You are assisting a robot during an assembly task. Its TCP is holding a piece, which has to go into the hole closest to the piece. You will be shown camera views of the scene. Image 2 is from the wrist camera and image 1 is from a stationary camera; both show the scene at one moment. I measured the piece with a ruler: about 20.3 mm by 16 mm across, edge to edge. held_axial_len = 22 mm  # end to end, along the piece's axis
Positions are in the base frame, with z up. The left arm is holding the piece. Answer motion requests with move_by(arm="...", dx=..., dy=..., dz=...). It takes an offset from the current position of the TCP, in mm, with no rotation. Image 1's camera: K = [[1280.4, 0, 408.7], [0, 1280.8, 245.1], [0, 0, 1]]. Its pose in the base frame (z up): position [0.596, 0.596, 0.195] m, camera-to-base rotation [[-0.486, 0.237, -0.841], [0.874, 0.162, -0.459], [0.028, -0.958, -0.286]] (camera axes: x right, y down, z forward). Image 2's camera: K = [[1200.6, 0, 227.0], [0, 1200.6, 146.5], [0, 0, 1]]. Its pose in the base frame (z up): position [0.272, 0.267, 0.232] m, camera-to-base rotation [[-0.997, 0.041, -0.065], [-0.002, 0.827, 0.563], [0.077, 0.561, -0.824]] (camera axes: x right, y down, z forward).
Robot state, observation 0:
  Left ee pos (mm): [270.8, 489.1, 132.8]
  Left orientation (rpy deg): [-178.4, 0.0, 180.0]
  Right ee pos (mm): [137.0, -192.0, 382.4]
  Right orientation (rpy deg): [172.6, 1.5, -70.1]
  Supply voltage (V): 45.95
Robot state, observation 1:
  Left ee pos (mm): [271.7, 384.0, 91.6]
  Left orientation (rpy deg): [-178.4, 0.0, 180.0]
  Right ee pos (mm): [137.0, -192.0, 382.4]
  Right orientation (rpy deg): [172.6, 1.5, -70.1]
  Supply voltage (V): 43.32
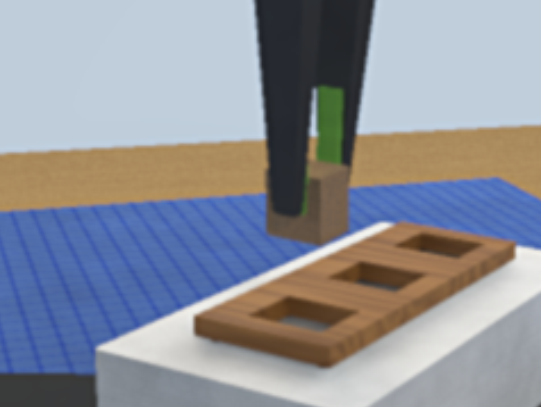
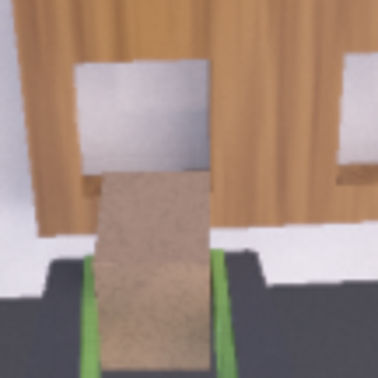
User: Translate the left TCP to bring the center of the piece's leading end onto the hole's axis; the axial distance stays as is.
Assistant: move_by(arm="left", dx=1.7, dy=0.0, dz=0.0)

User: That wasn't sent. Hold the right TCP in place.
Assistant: move_by(arm="right", dx=0.0, dy=0.0, dz=0.0)
